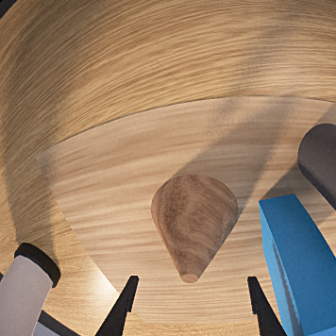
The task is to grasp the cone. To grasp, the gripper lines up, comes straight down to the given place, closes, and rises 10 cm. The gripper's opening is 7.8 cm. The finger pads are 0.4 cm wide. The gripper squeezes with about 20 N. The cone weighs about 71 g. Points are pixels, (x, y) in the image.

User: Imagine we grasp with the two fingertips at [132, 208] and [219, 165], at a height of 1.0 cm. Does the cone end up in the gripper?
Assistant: No
